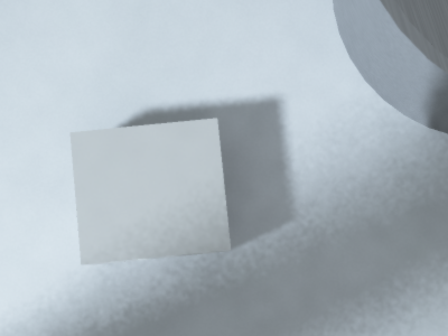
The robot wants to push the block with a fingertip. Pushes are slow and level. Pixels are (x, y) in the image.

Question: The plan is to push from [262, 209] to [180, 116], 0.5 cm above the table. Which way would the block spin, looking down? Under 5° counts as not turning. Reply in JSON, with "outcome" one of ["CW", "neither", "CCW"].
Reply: {"outcome": "CCW"}
